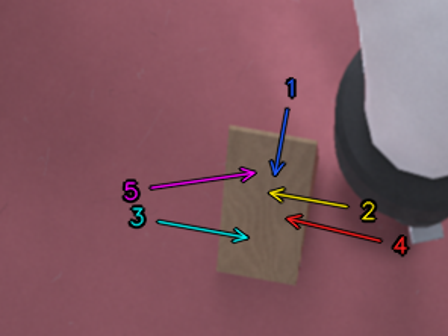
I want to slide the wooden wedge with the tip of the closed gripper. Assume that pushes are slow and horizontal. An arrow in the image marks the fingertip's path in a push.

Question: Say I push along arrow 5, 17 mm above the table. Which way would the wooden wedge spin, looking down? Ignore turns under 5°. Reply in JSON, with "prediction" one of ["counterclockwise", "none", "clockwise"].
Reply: {"prediction": "clockwise"}
